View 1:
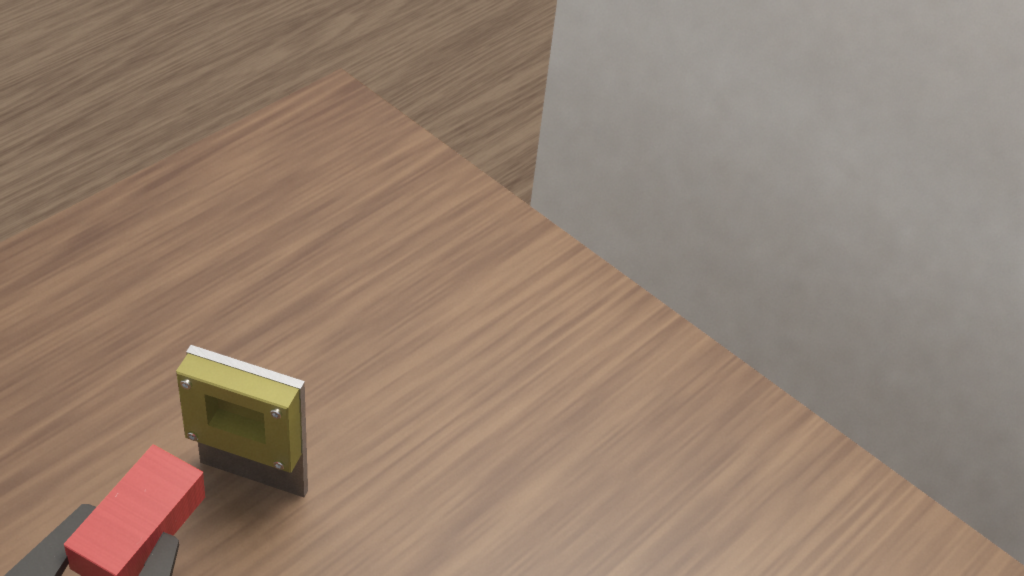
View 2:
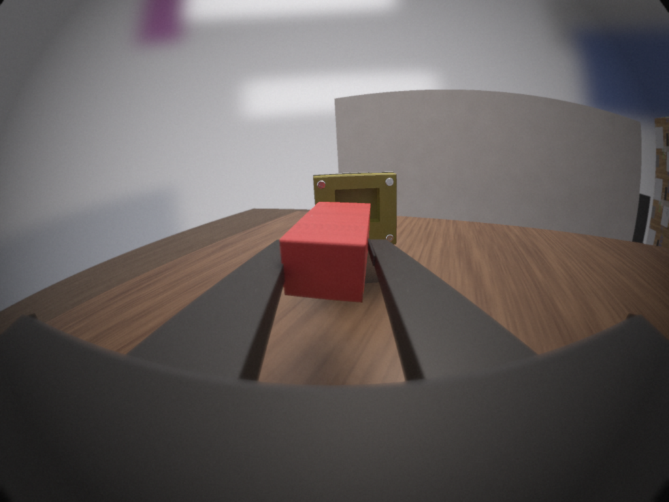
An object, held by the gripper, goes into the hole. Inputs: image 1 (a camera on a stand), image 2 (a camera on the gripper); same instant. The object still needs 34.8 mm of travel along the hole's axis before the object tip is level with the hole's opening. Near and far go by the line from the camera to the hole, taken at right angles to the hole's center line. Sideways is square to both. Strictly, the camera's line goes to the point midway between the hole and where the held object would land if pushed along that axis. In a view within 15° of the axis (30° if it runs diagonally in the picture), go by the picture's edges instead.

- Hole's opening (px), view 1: (235, 419)
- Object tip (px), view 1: (179, 470)
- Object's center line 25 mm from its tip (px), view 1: (145, 510)
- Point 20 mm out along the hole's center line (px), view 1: (216, 450)
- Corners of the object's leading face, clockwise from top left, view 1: (154, 444), (202, 472), (205, 495), (157, 469)
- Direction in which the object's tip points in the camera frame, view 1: [0.47, -0.64, 0.61]
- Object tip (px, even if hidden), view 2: (344, 221)
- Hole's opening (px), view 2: (357, 206)
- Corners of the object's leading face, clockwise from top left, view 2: (319, 202), (369, 204), (368, 240), (320, 237)
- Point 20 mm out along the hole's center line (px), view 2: (361, 211)
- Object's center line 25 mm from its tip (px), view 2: (337, 236)
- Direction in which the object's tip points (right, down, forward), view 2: [0.17, -0.36, 0.92]
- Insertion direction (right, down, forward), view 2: [0.00, -0.32, 0.95]
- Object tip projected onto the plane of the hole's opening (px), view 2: (342, 209)
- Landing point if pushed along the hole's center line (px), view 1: (214, 415)

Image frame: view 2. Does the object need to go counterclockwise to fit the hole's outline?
Yes

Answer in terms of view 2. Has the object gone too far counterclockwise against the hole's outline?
No

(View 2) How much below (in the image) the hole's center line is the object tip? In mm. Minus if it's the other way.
2.6

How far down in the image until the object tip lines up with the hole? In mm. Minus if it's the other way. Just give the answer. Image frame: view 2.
-2.6

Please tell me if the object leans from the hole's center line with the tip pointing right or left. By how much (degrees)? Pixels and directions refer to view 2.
Right, 9.4°

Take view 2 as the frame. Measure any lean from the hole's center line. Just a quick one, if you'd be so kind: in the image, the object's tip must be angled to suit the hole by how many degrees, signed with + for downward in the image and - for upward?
+2.7°
